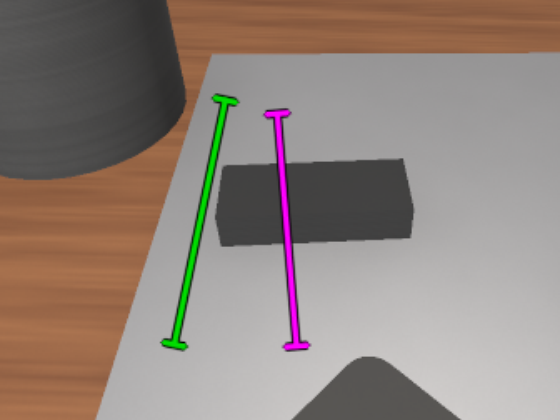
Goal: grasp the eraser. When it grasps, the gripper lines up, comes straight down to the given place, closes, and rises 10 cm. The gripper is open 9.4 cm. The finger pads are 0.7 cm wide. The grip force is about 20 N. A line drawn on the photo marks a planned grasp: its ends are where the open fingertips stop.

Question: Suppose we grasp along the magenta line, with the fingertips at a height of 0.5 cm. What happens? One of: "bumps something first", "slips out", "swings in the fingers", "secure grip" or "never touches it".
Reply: secure grip
